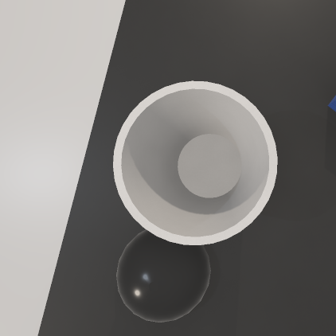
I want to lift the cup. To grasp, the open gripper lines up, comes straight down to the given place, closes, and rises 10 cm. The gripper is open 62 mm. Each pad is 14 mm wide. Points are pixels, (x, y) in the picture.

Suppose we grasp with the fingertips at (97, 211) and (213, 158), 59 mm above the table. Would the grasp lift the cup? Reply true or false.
true
